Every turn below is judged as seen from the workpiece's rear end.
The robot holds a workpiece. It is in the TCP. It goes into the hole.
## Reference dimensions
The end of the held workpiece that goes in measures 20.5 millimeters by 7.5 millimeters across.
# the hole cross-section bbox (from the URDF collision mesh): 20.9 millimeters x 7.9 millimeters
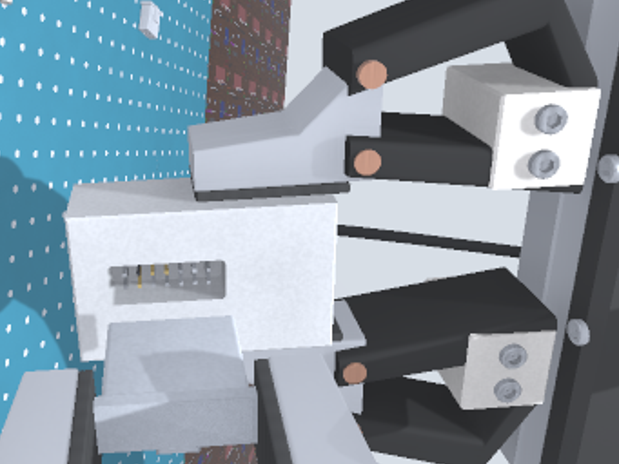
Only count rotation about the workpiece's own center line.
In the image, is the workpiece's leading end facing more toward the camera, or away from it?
away
